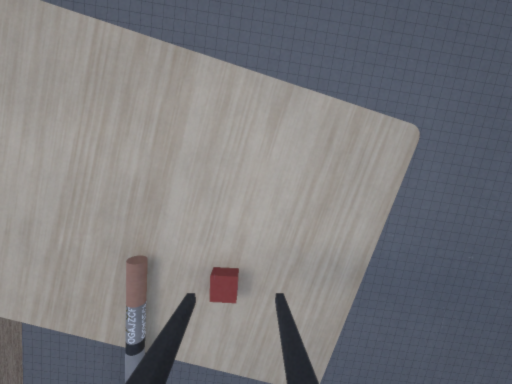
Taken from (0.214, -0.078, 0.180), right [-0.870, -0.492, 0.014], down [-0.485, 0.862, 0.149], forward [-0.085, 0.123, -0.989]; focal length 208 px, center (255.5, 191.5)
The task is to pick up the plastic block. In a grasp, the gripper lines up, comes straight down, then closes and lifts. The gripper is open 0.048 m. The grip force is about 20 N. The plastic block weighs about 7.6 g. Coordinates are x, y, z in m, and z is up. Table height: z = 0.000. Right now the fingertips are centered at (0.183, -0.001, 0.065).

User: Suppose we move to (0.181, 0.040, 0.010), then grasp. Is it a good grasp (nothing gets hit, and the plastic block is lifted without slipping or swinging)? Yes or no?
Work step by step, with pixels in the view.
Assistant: Open fingertips: (193, 295) and (247, 295)
Their height above the table: 0.010 m
Way in: clear.
The fingers overlap it by 0.005 m from their tips.
Width at the pads: 0.023 m
Once gripped, the pads press on it head-on.
Weight: about 7.6 g
Center of mass: (224, 284), 0.010 m horizontally from the middle of where it's gripped
The pads can hold that.
Answer: Yes

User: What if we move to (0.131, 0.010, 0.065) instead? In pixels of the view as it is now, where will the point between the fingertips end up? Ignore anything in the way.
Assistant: (298, 348)

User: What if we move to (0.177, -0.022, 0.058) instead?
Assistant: (260, 268)

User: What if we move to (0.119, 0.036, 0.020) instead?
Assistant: (283, 331)

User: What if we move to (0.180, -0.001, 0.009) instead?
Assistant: (243, 257)

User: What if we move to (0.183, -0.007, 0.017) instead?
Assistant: (243, 255)

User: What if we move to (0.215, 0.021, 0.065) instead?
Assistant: (171, 304)

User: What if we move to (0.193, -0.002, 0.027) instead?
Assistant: (228, 261)
